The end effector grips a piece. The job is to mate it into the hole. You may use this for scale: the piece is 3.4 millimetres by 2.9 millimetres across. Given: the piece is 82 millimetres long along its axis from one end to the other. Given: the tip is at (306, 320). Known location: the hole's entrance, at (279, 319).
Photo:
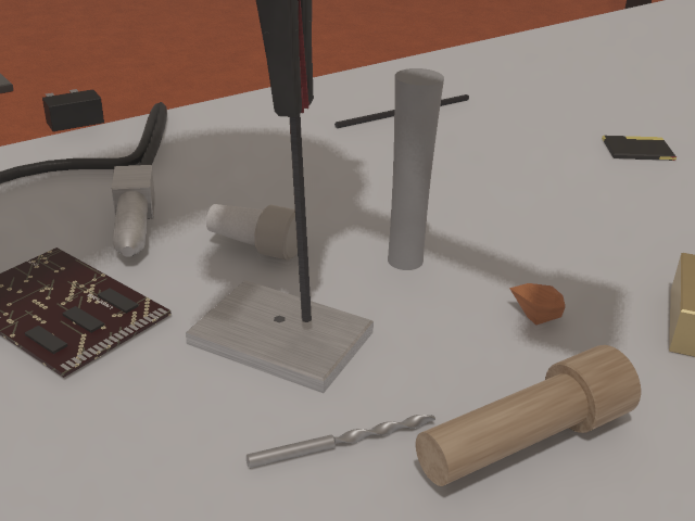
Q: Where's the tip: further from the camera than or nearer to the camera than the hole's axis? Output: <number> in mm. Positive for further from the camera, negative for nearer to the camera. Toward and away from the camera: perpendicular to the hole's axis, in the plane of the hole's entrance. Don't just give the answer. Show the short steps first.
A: Tip at (306, 320), hole at (279, 319)
Gap along the axis ≈ 3.7 mm
Pushed straight in, it lands at (306, 329)
Its miss has a component of 10.6 px nearer to the camera
Scale that way ≈ 1.86 px/mm
Offset = 10.6 / 1.86 = 5.7 mm
=> -5.7
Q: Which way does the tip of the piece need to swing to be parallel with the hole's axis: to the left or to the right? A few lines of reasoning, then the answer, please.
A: Tip at (306, 320)
50 mm back along its center line: (298, 174)
If it were straight, that would be at (307, 176)
The difference has a component of 8.9 px to the left
At about 3.53 px/mm, that's 8.9 / 3.53 = 2.5 mm
Its tail end leans asin(2.5 / 50) = 3° that way, so its tip points to the right
=> Left
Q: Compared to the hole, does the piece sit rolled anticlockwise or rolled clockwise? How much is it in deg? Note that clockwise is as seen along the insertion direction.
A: Unclear from this view: probably between 22 deg clockwise and 19 deg anticlockwise. I'd look again from closer, or from another side.
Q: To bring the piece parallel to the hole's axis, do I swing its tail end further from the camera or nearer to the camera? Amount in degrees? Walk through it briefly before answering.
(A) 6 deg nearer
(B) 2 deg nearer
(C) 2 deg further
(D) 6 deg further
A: If it were straight, the piece would be seen about 54° from end-on
It's seen about 56° from end-on
Its tail end leans 56 - 54 = 2° further from the camera, so its tip points nearer to the camera
=> B
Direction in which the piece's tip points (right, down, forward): [0.03, 0.86, 0.50]
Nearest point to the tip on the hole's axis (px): (279, 309)
